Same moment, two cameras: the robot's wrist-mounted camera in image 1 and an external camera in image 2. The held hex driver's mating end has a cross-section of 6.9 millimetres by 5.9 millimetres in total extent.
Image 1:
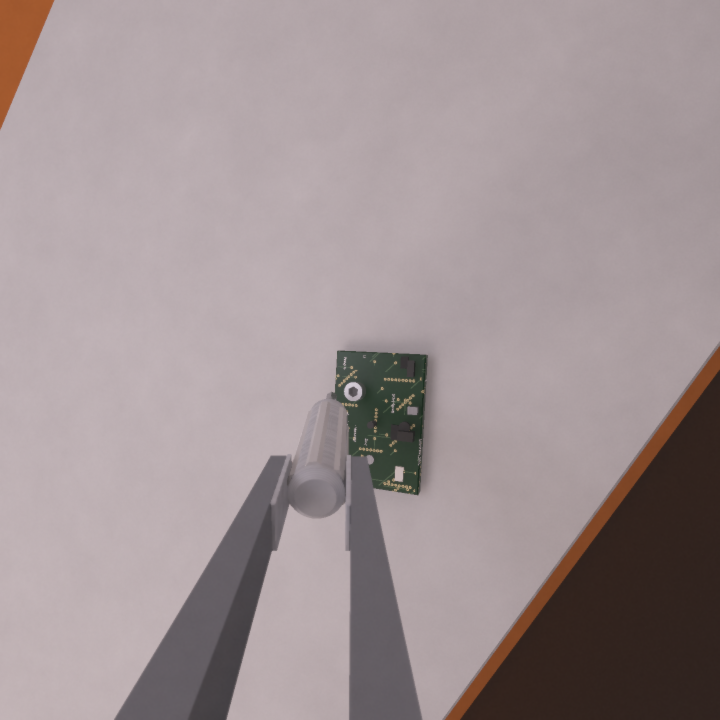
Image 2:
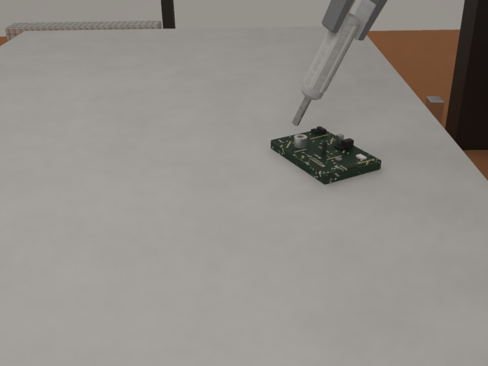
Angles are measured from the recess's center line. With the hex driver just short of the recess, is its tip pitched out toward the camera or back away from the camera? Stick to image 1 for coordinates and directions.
Back away from the camera

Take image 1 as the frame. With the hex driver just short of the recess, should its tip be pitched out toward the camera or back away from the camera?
Out toward the camera

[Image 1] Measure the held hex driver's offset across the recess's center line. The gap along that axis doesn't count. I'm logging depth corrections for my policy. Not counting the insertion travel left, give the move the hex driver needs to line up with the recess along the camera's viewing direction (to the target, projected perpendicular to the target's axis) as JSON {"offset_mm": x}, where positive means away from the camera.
{"offset_mm": -9.3}

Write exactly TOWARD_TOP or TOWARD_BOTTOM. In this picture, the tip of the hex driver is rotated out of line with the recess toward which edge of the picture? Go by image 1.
TOWARD_TOP

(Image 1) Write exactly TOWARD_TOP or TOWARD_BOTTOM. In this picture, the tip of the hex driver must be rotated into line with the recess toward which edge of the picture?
TOWARD_BOTTOM

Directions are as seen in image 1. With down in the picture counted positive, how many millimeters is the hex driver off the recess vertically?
1.1 mm

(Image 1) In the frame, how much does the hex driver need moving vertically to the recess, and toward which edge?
1.1 mm, toward the top edge
